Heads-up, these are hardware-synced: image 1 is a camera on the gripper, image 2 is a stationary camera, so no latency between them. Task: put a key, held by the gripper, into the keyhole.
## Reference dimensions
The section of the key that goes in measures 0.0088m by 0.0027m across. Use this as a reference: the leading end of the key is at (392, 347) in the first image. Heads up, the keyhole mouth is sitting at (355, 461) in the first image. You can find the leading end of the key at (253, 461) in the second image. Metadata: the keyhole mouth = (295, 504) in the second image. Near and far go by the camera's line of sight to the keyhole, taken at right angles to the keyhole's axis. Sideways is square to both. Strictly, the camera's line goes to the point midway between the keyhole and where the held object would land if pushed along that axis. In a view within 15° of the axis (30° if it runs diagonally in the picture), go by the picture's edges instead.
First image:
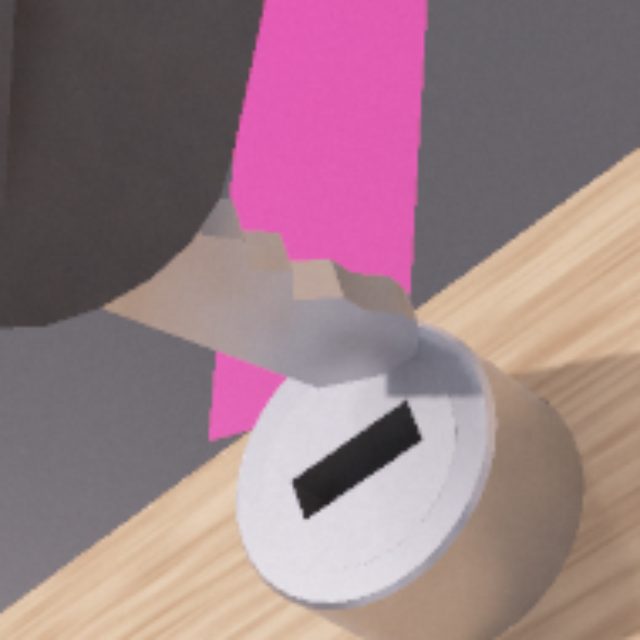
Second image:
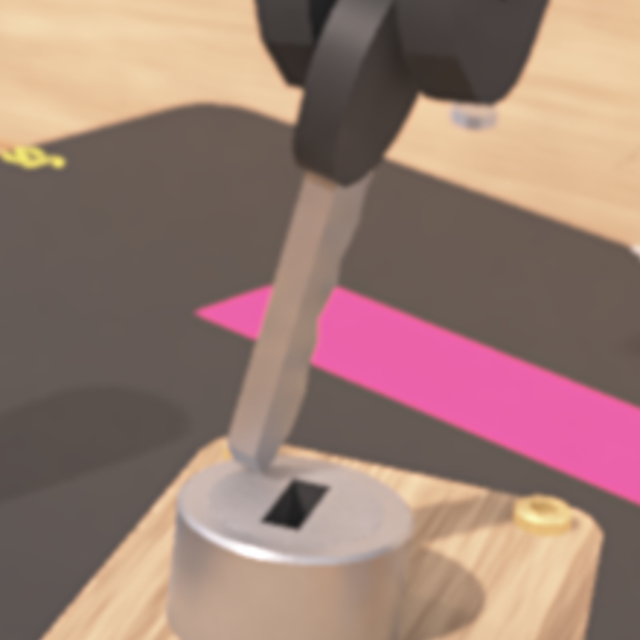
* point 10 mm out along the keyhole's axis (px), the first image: (262, 404)
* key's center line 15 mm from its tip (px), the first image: (257, 291)
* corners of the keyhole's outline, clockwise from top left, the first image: (291, 481), (407, 399), (423, 440), (305, 521)
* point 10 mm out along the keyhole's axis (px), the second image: (309, 396)
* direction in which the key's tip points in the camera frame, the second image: [-0.20, 0.80, 0.57]
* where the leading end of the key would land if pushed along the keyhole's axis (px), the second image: (252, 466)
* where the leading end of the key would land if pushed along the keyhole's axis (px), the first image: (397, 350)
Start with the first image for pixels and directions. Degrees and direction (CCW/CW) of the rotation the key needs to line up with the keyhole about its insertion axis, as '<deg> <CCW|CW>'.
7 CCW
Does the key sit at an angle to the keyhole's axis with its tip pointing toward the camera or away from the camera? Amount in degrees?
8° away
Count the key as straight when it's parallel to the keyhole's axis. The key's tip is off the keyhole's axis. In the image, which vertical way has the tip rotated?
Up
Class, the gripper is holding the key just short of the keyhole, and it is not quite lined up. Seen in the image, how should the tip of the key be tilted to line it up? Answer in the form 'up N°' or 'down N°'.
down 7°
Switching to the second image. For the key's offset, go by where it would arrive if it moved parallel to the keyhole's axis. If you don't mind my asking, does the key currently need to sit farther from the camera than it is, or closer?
closer
